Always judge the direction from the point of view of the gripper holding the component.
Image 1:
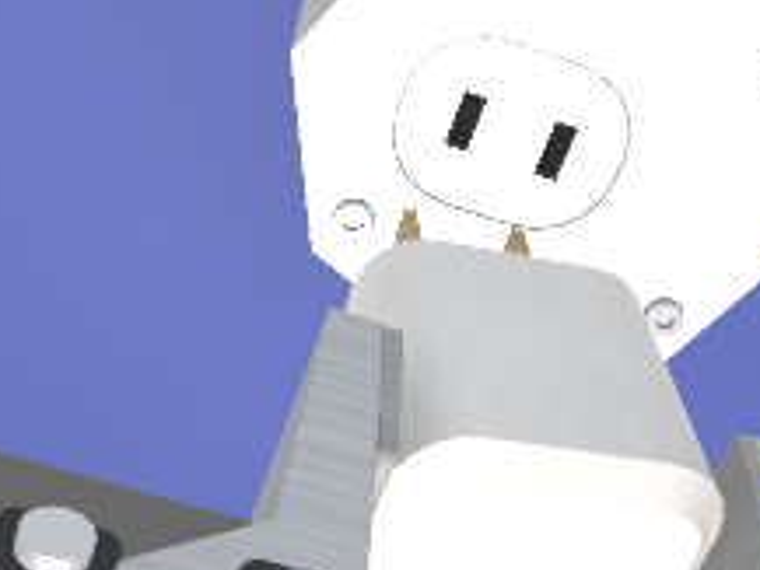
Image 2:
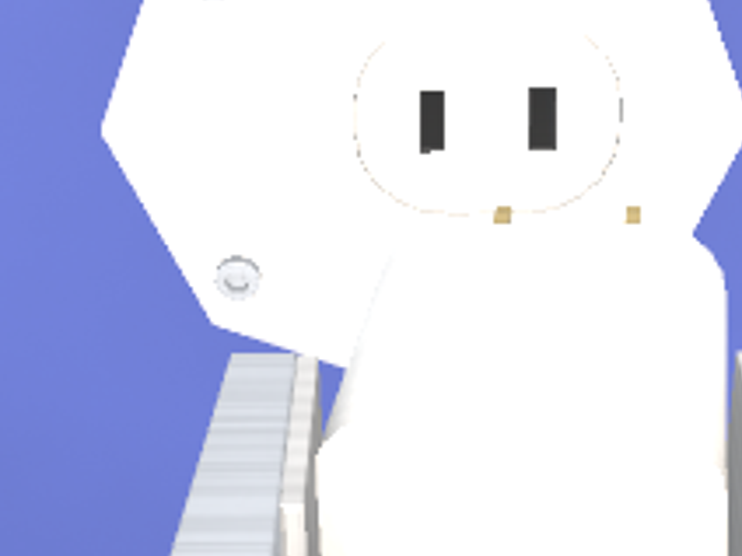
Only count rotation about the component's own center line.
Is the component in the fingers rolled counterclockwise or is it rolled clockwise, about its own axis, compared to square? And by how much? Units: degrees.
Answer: Counterclockwise, 4 deg

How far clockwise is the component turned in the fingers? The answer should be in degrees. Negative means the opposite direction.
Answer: -4

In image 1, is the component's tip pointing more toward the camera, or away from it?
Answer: Away
